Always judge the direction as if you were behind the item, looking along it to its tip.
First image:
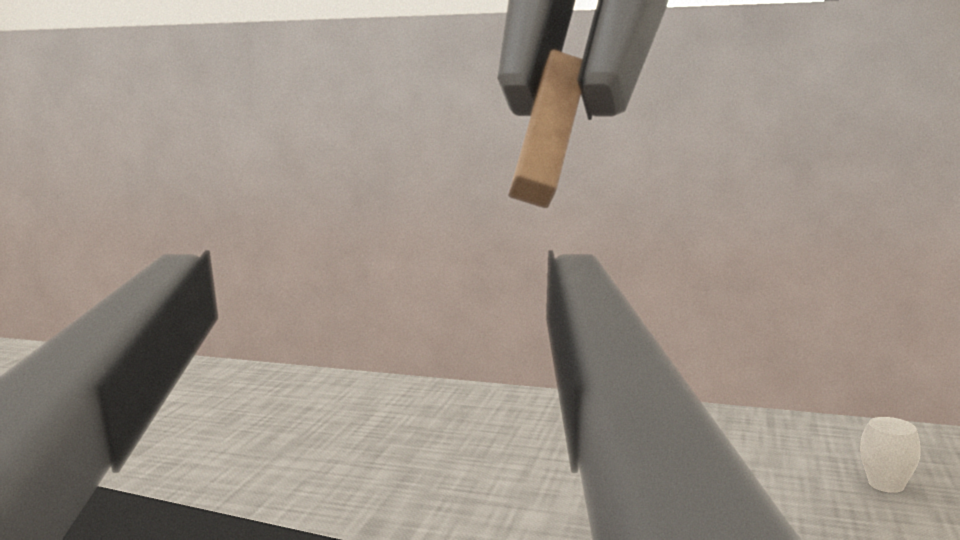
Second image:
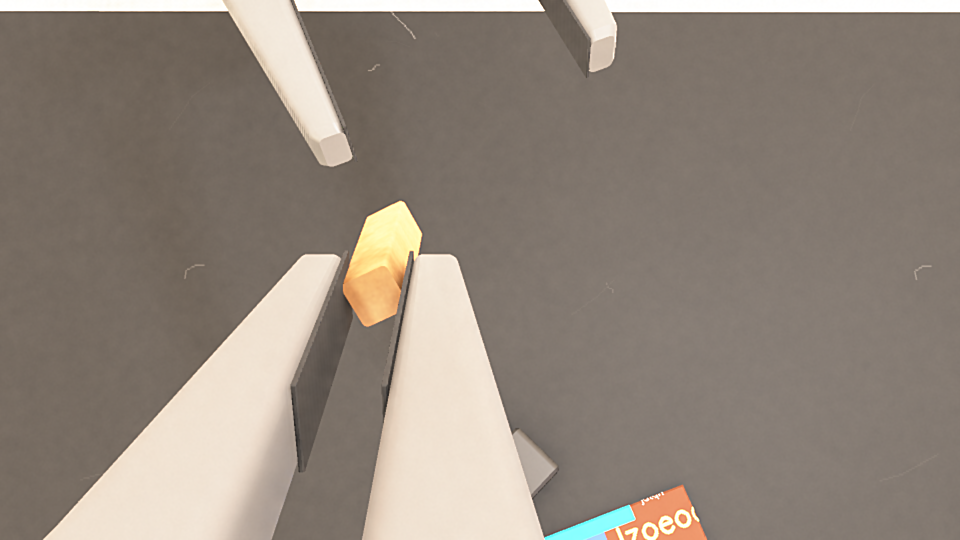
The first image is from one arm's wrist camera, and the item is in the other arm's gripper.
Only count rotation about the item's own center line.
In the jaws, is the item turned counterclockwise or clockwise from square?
counterclockwise
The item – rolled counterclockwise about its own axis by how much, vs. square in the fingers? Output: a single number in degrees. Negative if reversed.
27
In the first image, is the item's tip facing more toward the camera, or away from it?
toward
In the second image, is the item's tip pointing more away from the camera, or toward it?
away
